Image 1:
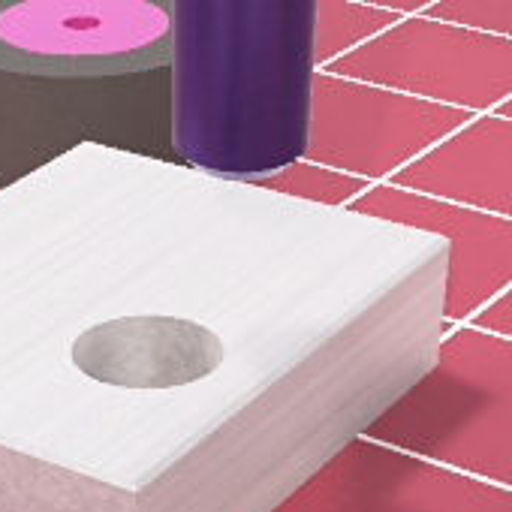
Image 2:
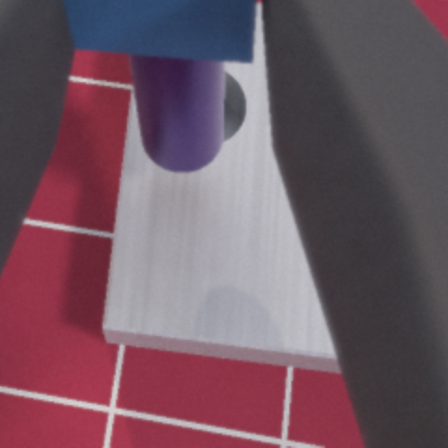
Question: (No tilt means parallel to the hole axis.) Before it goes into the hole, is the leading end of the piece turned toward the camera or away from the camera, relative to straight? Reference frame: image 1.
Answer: away

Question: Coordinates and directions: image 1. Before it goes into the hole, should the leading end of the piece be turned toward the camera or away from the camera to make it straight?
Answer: toward

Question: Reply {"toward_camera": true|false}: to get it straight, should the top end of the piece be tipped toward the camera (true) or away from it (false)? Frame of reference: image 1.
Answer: {"toward_camera": false}

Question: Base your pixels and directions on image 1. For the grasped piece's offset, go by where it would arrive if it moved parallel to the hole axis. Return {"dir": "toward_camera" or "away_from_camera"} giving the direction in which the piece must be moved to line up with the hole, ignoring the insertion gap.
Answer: {"dir": "toward_camera"}

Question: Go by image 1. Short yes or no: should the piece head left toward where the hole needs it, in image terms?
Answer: Yes
